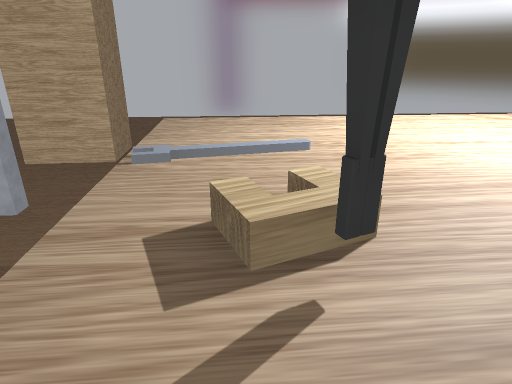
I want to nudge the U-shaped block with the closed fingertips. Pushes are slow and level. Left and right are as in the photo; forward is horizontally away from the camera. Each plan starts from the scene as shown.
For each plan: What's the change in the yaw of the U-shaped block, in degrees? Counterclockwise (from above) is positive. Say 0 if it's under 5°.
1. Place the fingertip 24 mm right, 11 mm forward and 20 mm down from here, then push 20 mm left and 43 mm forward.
17
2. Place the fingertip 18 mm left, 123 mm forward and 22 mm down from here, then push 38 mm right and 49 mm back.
-33
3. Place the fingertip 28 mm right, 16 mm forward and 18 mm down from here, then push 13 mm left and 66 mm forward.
34
